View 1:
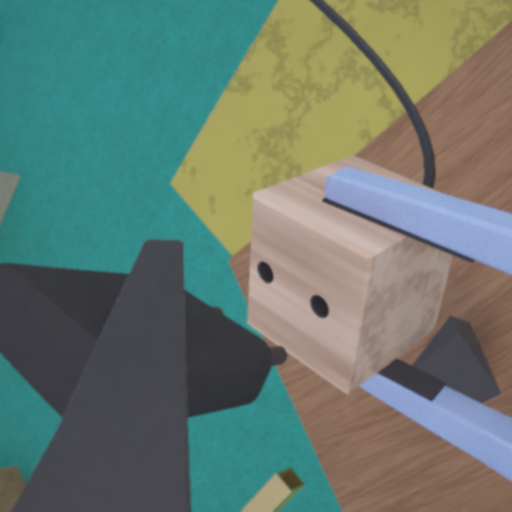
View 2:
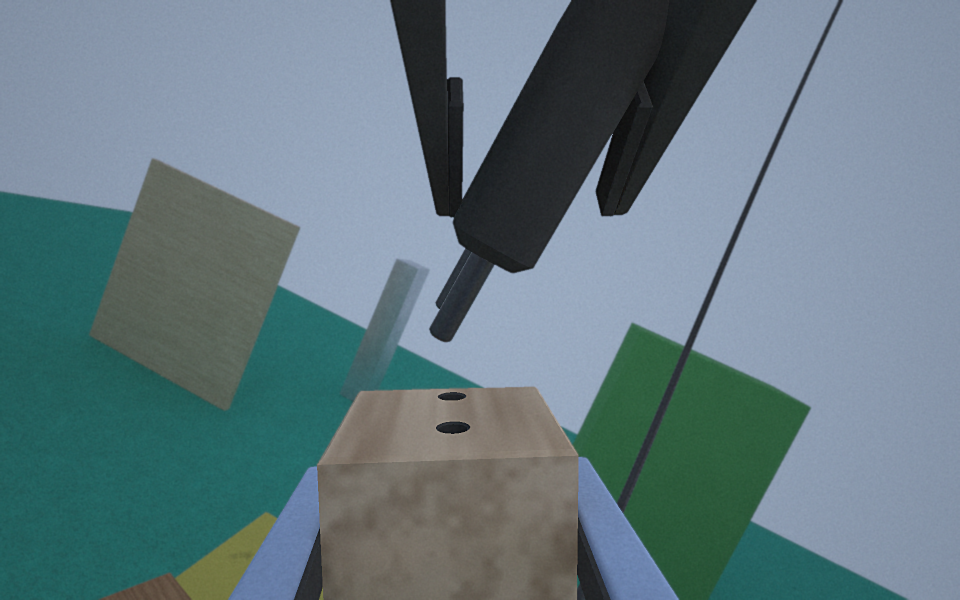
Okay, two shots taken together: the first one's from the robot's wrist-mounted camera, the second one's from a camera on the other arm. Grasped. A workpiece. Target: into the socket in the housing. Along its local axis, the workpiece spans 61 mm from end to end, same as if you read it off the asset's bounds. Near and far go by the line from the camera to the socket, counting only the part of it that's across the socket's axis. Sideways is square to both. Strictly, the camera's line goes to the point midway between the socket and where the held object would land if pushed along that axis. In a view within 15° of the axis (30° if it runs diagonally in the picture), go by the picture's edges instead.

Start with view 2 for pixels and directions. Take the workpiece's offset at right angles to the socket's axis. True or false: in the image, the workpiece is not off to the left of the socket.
False
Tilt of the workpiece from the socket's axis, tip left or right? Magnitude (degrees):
Left, 29.2°
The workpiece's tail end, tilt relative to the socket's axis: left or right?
Right
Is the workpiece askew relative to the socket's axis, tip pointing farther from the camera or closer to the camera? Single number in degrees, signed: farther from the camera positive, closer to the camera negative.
+7.7
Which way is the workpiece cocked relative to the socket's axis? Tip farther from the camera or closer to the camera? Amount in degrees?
Farther, 7.7°
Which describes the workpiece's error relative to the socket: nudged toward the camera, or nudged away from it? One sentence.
It's nudged toward the camera.
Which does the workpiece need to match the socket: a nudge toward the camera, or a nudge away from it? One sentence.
It needs a nudge away from the camera.
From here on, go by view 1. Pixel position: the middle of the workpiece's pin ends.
(247, 335)
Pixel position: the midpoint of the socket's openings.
(291, 289)
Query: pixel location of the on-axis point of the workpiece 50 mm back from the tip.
(80, 342)
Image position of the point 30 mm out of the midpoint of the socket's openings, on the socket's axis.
(195, 338)
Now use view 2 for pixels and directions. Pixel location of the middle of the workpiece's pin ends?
(441, 322)
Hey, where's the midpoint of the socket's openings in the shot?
(452, 410)
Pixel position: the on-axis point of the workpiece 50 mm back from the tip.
(581, 72)
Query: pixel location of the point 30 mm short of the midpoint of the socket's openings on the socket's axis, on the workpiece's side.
(450, 260)
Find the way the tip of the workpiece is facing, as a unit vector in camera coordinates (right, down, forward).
[-0.49, 0.85, 0.18]
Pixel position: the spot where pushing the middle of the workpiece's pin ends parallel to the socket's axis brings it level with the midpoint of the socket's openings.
(443, 418)
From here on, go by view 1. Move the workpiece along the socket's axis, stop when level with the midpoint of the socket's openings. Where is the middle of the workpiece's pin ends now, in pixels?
(304, 303)
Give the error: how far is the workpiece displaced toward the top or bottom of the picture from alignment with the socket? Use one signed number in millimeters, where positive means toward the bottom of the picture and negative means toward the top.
+4.8 mm
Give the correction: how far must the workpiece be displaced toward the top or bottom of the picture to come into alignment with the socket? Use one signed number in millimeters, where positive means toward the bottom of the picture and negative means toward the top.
-4.8 mm
